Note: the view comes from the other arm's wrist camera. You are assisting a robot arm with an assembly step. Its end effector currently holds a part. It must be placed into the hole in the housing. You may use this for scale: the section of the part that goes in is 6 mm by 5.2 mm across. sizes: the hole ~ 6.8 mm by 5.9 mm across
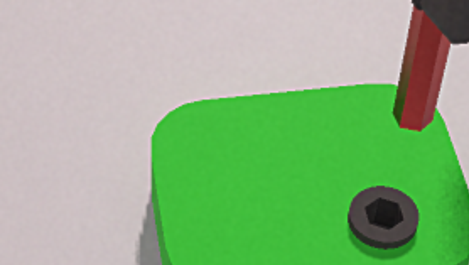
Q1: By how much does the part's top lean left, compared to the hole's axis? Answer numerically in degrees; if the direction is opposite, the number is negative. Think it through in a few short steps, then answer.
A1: Lower end at (412, 118)
10 mm back along its center line: (422, 70)
If it were straight, that would be at (423, 72)
The difference has a component of 1.6 px left
At about 7.19 px/mm, that's 1.6 / 7.19 = 0.2 mm
Its top leans asin(0.2 / 10) = 1° that way, so its lower end points right
=> +1
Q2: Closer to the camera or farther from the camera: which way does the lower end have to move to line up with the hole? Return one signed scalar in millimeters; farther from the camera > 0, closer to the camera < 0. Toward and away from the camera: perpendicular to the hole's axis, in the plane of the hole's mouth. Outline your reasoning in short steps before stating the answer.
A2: Lower end at (412, 118), hole at (384, 213)
Gap along the axis ≈ 25.2 mm
Pushed straight in, it lands at (387, 219)
Its miss has a component of 4.8 px closer to the camera
Scale that way ≈ 4.82 px/mm
Offset = 4.8 / 4.82 = 1.0 mm
=> +1.0
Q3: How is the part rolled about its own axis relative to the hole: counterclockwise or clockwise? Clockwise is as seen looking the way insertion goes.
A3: Counterclockwise
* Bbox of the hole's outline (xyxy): [365, 198, 403, 229]
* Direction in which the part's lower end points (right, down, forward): [0.00, 0.62, 0.78]
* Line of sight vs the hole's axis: 37 degrees
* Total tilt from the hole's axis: 2 degrees
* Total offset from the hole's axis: 1.2 mm
